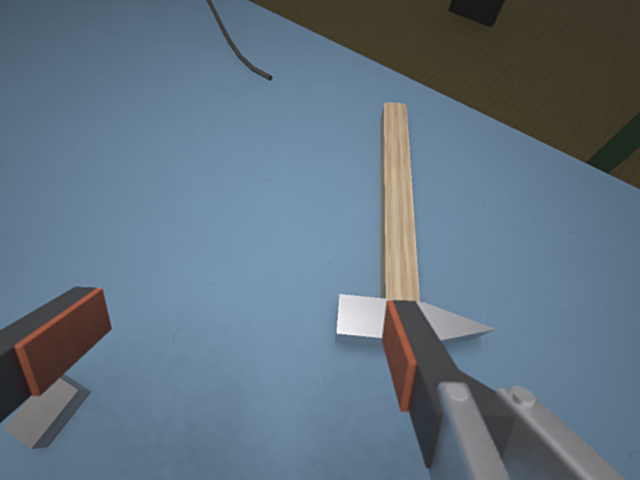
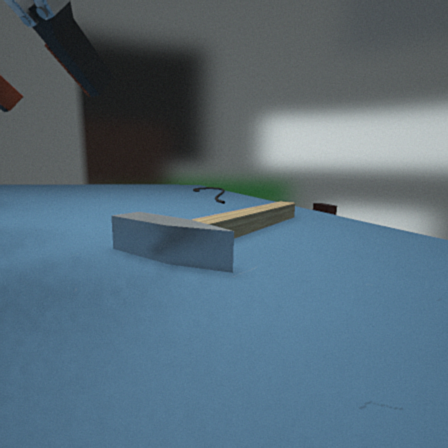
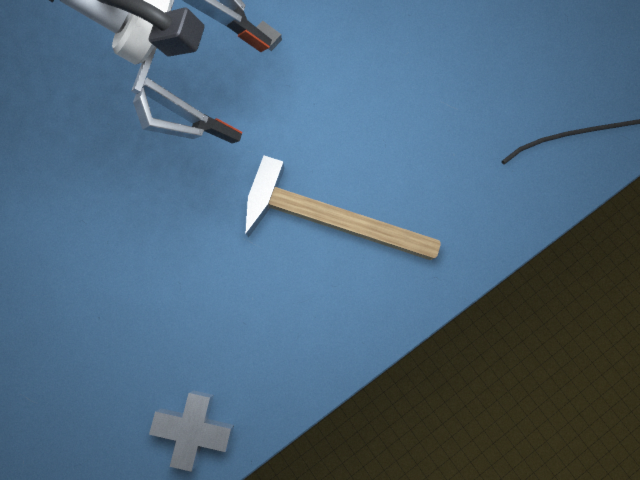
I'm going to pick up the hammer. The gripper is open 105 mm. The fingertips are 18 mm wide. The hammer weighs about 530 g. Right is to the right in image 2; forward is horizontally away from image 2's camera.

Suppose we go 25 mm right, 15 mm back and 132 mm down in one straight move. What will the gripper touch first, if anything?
The table
